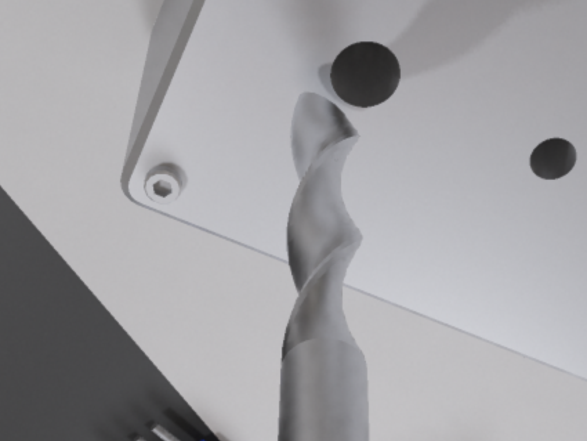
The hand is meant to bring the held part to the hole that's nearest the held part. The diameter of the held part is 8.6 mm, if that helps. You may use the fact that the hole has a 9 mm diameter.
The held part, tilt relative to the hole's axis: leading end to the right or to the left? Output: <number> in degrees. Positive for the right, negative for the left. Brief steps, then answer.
Leading end at [325, 114]
50 mm back along its center line: [323, 375]
If it were straight, that would be at [331, 356]
The difference has a component of 8.9 px to the left
At about 10.17 px/mm, that's 8.9 / 10.17 = 0.9 mm
Its back end leans asin(0.9 / 50) = 1° that way, so its leading end points to the right
So: 1
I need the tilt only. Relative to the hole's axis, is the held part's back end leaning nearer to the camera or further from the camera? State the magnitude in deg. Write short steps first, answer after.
Leading end at [325, 114]
50 mm back along its center line: [323, 375]
If it were straight, that would be at [331, 356]
The difference has a component of 18.8 px further from the camera
At about 8.04 px/mm, that's 18.8 / 8.04 = 2.3 mm
Its back end leans asin(2.3 / 50) = 3° that way, so its leading end points nearer to the camera
So: Further, 3 degrees
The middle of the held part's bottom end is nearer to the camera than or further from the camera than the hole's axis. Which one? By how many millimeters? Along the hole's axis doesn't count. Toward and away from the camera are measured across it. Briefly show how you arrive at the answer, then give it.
Leading end at [325, 114], hole at [365, 74]
Gap along the axis ≈ 4.0 mm
Pushed straight in, it lands at [324, 100]
Its miss has a component of 22.5 px further from the camera
Scale that way ≈ 7.32 px/mm
Offset = 22.5 / 7.32 = 3.1 mm
So: Further, 3.1 mm
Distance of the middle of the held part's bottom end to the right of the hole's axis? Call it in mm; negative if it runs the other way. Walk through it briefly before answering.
Leading end at [325, 114], hole at [365, 74]
Gap along the axis ≈ 4.0 mm
Pushed straight in, it lands at [324, 100]
Its miss has a component of 42.0 px to the left
Scale that way ≈ 7.81 px/mm
Offset = 42.0 / 7.81 = 5.4 mm
So: -5.4
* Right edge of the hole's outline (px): [400, 72]
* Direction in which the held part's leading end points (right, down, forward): [0.02, -0.71, 0.70]
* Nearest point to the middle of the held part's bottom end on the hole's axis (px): [366, 89]
